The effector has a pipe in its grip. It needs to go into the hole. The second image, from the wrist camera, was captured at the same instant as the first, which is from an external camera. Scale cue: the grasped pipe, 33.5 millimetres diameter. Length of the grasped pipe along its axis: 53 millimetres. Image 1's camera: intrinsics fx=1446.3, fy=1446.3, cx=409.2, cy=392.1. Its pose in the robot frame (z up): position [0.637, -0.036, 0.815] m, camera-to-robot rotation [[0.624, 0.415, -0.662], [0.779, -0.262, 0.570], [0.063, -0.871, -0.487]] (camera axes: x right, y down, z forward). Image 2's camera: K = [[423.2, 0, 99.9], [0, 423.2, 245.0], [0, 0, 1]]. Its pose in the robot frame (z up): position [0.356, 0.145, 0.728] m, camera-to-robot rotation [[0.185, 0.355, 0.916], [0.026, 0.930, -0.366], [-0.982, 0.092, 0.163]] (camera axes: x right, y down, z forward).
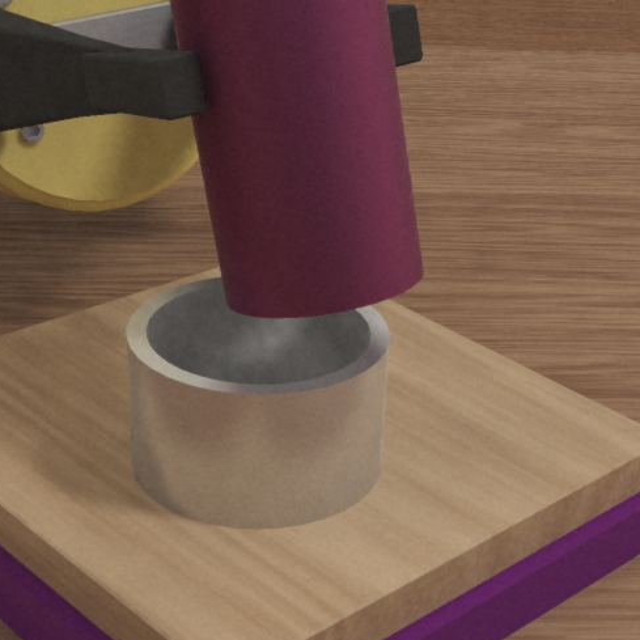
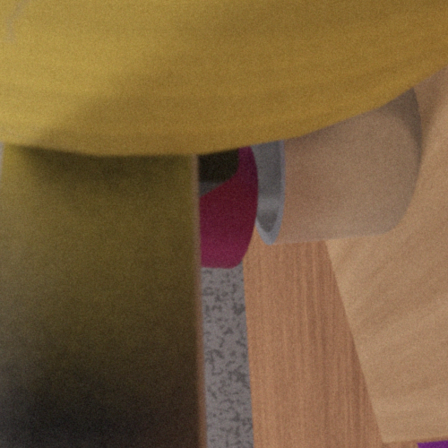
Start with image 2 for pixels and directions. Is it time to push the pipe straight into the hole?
No. Swing the pipe's back end 10° down in the image and 11° farther from the camera, pivoting on its leading end. Move the pipe 10.9 mm up in the image. Then push it straight in.
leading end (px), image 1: (325, 285)
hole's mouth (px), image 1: (259, 330)
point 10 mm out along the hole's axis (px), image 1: (260, 276)
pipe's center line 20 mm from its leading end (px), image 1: (306, 168)
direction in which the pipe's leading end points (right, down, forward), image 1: [0.14, 0.93, 0.35]
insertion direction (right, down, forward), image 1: [-0.06, 0.87, 0.49]
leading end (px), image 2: (232, 205)
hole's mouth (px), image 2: (260, 159)
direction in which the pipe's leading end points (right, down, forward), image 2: [1.00, 0.05, 0.04]
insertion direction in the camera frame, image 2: [0.98, -0.09, -0.16]
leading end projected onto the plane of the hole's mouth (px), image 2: (263, 201)
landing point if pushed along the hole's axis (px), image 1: (323, 328)
